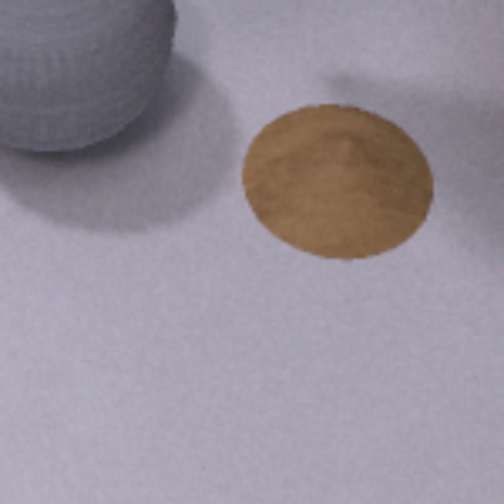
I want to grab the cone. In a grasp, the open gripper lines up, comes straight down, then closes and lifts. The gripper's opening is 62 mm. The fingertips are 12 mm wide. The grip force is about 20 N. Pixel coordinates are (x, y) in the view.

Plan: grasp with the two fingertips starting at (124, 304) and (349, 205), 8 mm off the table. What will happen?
A finger hits the cone on the way in.
